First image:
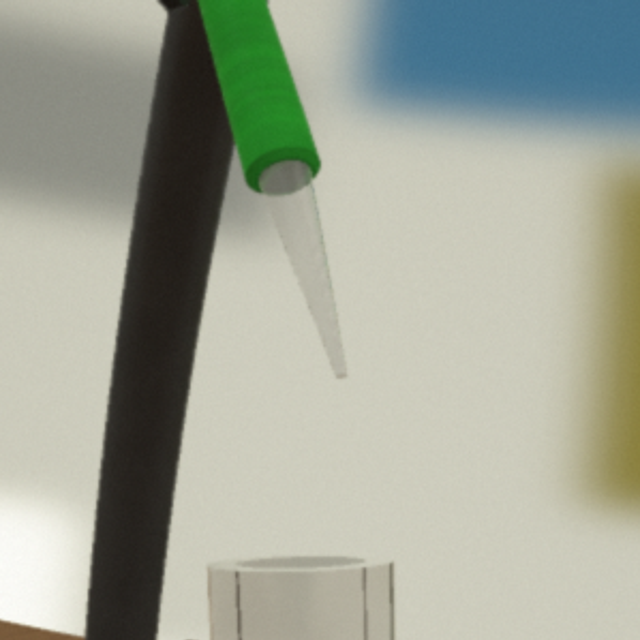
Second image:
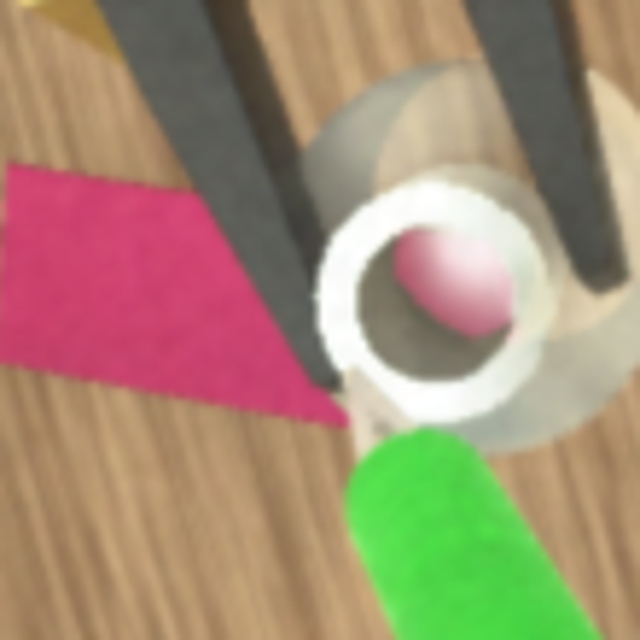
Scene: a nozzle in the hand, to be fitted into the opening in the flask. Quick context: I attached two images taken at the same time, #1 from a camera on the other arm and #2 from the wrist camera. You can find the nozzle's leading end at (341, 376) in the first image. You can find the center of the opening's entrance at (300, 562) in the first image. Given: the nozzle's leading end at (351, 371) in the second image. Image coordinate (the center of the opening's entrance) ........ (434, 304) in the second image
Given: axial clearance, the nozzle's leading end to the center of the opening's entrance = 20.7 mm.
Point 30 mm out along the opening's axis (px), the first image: (293, 295)
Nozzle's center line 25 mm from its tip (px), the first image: (291, 200)
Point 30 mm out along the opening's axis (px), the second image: (392, 357)
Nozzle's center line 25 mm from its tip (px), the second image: (407, 477)
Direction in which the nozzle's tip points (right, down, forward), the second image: [-0.31, -0.17, 0.93]
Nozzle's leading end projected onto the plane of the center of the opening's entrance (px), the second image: (384, 333)
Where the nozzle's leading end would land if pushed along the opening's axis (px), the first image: (346, 560)
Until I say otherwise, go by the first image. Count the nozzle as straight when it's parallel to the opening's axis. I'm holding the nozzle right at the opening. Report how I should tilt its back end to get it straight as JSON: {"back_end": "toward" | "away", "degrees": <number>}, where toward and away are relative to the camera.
{"back_end": "toward", "degrees": 13.6}
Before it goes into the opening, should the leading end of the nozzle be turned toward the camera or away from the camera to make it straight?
away
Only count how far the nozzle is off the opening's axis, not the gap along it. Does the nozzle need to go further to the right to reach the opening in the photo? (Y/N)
N
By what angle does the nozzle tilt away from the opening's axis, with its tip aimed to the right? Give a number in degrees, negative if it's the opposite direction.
12.4
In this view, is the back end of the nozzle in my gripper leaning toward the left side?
Yes
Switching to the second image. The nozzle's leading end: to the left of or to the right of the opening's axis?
Left
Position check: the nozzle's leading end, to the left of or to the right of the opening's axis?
Left
